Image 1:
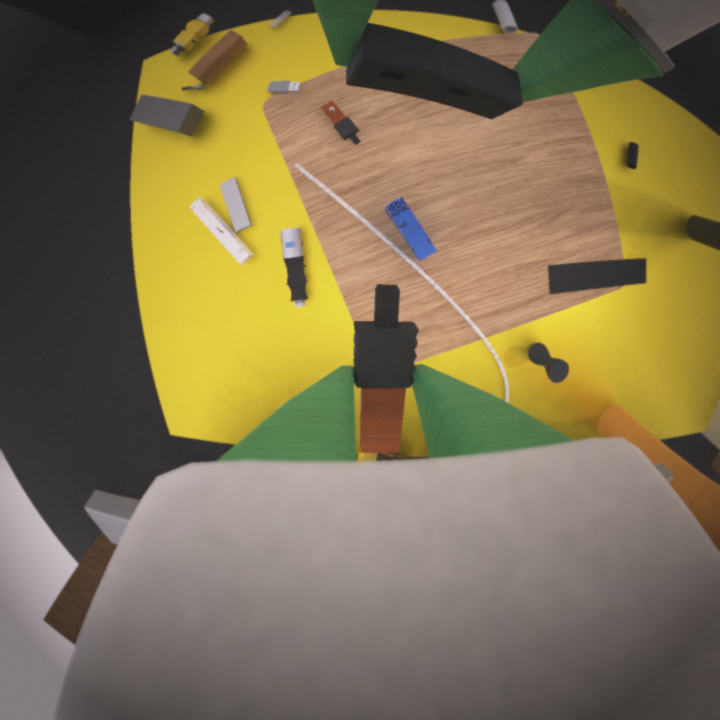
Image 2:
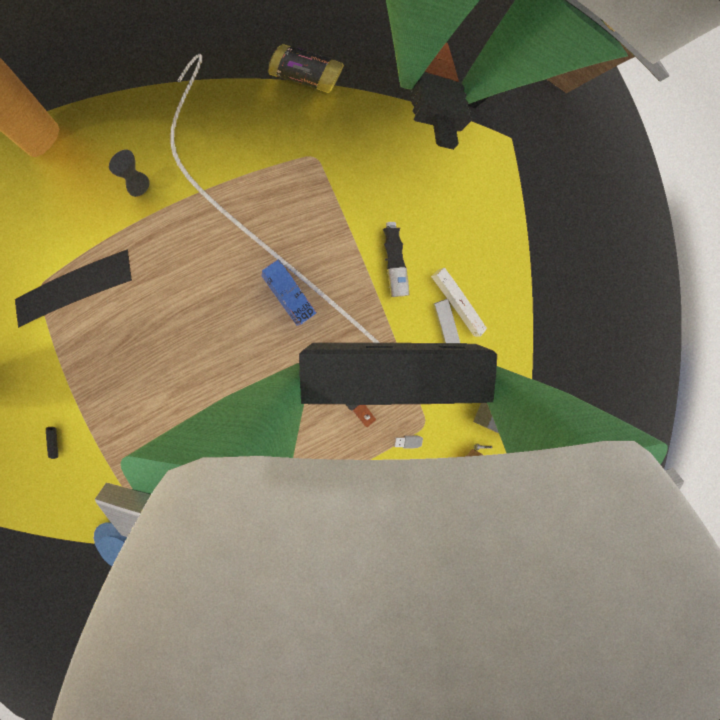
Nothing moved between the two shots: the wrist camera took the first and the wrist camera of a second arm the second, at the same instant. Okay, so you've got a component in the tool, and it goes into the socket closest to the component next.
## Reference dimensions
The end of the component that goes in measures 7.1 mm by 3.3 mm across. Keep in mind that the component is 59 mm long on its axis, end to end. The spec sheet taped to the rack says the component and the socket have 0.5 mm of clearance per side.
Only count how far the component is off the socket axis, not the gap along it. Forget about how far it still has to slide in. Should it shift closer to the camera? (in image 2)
Yes

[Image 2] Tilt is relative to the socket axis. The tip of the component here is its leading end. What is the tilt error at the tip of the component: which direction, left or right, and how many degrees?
Right, 3°

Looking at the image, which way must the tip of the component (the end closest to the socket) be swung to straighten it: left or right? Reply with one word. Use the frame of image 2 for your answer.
left

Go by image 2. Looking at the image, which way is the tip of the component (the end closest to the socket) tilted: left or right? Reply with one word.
right

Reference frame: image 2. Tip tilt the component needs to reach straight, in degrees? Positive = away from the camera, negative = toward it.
+6°

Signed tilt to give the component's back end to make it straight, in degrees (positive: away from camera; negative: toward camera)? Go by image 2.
-6°

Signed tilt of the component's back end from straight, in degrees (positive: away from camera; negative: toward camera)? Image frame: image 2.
+6°
